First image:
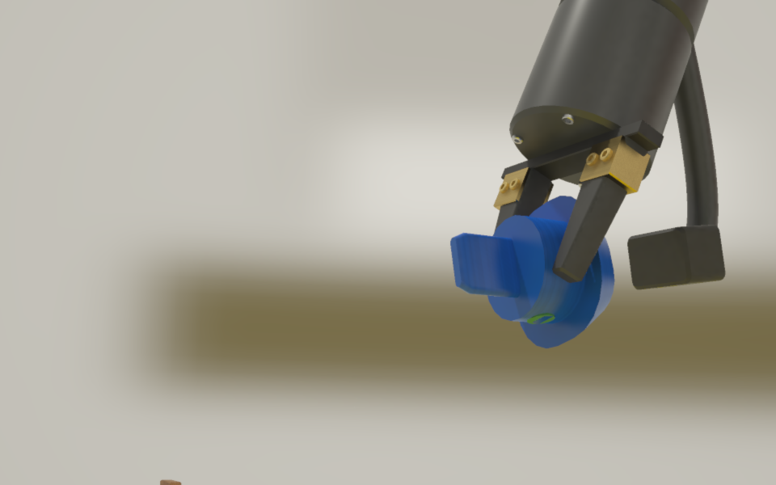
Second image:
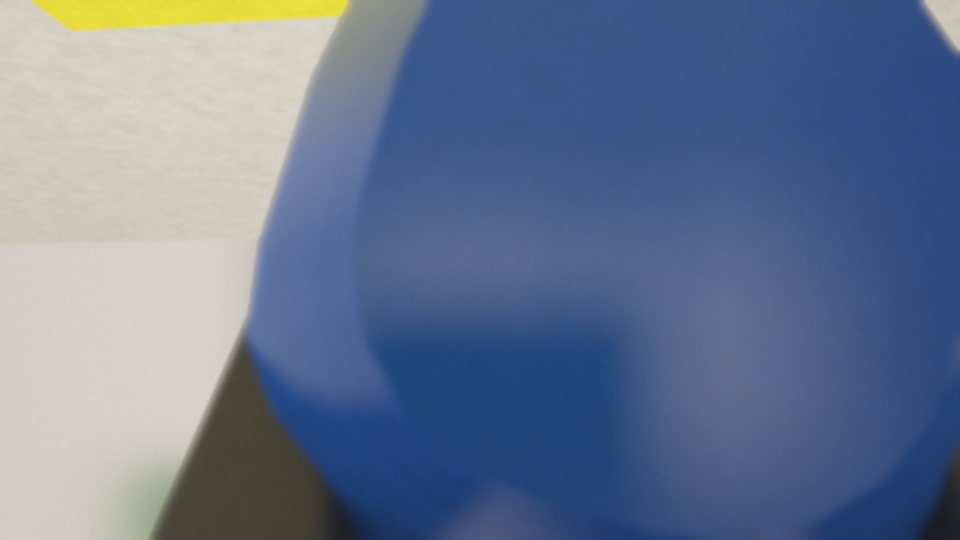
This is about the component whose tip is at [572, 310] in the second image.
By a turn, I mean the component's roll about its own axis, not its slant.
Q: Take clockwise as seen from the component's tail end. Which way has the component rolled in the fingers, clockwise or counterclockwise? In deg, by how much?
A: Clockwise, 15 degrees
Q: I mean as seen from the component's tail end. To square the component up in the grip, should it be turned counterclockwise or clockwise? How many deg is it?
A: Counterclockwise, 15 degrees
